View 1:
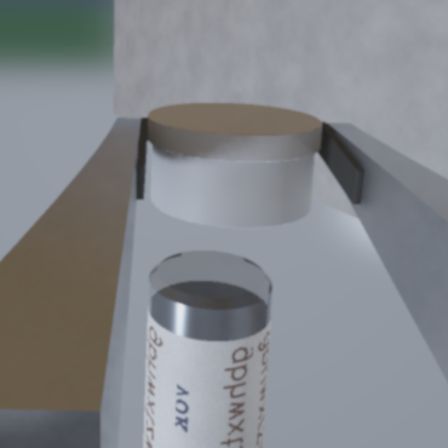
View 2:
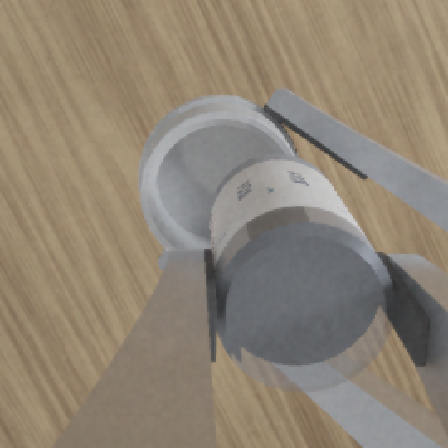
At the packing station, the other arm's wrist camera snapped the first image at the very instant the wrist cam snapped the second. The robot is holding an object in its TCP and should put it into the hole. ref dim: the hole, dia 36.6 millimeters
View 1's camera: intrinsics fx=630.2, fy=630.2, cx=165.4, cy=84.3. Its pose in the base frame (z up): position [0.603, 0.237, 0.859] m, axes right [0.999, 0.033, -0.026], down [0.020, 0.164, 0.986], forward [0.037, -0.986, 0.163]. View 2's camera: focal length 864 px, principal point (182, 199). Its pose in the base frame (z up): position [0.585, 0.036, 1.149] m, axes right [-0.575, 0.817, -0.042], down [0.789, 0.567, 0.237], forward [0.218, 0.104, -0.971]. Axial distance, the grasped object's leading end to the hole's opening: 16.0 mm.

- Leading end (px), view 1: (210, 272)
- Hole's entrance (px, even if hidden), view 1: (229, 200)
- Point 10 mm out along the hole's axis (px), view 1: (228, 234)
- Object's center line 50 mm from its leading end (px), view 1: (202, 443)
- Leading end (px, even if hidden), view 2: (273, 215)
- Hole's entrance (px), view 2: (221, 192)
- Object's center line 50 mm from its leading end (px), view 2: (294, 280)
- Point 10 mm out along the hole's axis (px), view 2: (222, 202)
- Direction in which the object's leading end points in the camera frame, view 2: [0.02, -0.24, 0.97]
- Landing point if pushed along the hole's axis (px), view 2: (268, 199)
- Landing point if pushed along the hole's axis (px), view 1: (213, 214)
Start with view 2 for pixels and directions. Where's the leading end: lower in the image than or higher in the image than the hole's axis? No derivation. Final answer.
Lower
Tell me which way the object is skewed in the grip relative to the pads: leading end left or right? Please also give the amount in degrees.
0°
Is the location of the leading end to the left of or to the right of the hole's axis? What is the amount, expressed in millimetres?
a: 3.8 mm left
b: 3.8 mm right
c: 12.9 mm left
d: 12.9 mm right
d
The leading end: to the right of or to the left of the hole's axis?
Right
